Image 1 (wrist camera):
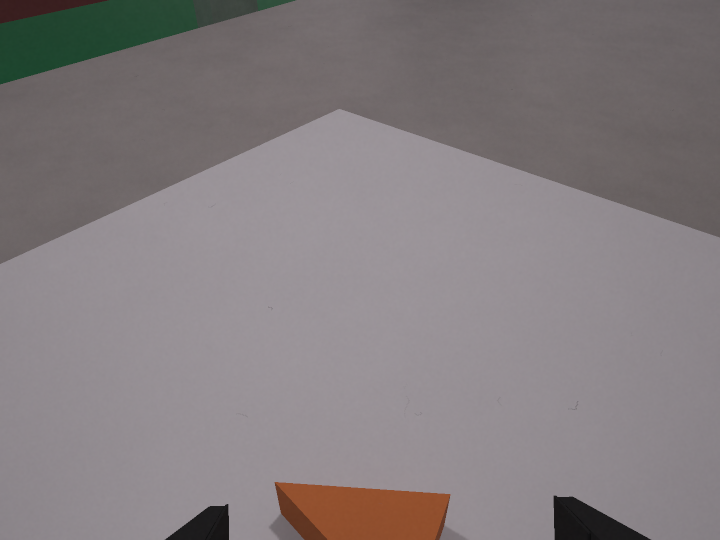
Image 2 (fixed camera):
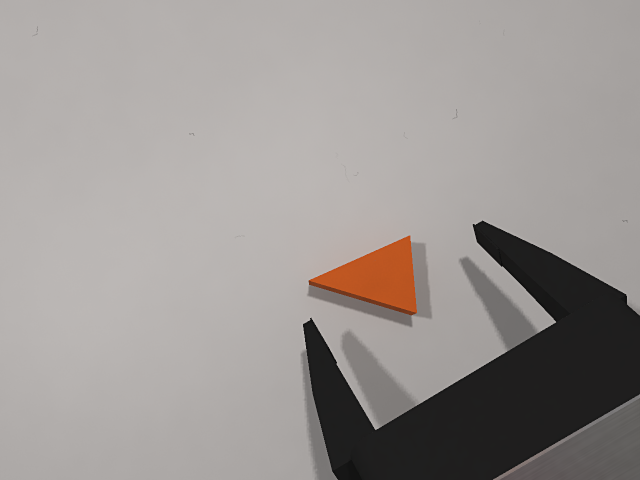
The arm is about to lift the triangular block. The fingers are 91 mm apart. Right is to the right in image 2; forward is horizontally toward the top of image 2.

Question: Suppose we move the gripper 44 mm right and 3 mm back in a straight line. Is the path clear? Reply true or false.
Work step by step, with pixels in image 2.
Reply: Path of the gripper's tip: (395, 278) to (485, 284)
Height above the table: 38 mm to 38 mm
Nothing is in the way.
Answer: true
